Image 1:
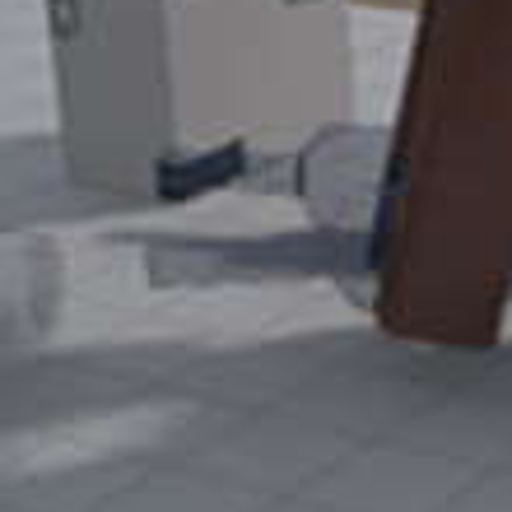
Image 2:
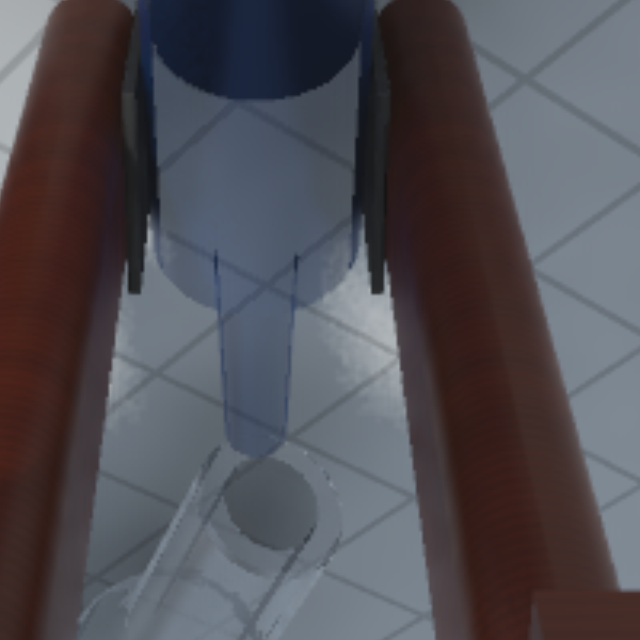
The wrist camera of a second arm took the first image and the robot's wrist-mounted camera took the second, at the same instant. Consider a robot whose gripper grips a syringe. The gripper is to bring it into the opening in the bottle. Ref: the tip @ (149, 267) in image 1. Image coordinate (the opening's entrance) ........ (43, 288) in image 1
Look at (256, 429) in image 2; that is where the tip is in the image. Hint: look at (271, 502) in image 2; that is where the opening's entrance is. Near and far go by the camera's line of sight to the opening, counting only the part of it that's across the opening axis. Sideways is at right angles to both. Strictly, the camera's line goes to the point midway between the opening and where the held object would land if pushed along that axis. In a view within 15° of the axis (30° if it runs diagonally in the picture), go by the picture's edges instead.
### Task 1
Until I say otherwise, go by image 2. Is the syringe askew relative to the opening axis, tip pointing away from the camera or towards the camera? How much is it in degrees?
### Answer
9° away

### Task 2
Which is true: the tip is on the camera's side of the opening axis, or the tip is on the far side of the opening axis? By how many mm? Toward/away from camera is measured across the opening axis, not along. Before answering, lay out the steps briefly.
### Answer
Image 2: tip at (256, 429), opening at (271, 502)
Image 1: tip at (149, 267), opening at (43, 288)
Let g be the gap along the axis, d the offset away from image 2's camera, and s the offset to the right in image 2
s ≈ -3.8 mm
In image 2 it looks 3.6 mm out along the axis: 0.59 g + 0.81 d + 0.02 s = 3.6
In image 1 it looks 11.0 mm out along the axis: 0.91 g - 0.03 d - 0.4 s = 11.0
Solving: g = 10.3 mm, d = -3.0 mm
Answer: 3.0 mm to the camera's side

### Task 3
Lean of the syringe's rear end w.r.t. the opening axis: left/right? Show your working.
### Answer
Tip at (256, 429)
30 mm back along its center line: (256, 151)
If it were straight, that would be at (404, 165)
The difference has a component of 133.0 px left
At about 15.85 px/mm, that's 133.0 / 15.85 = 8.4 mm
Its rear end leans asin(8.4 / 30) = 16° that way, so its tip points right
Answer: left

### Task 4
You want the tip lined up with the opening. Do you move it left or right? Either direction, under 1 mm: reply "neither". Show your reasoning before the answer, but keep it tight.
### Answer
Tip at (256, 429), opening at (271, 502)
Gap along the axis ≈ 10.3 mm
Pushed straight in, it lands at (214, 503)
Its miss has a component of 48.9 px left
Scale that way ≈ 13.01 px/mm
Offset = 48.9 / 13.01 = 3.8 mm
Answer: right
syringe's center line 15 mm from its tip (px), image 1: (287, 256)
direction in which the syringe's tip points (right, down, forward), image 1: [-0.99, 0.08, -0.10]
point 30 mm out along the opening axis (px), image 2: (412, 267)
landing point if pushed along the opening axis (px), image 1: (60, 263)

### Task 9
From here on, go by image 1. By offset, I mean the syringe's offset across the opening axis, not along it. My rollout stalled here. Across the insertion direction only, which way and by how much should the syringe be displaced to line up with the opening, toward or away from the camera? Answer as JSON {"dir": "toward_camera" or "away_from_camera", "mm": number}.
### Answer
{"dir": "toward_camera", "mm": 4.0}

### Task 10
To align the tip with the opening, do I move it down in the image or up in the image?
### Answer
down
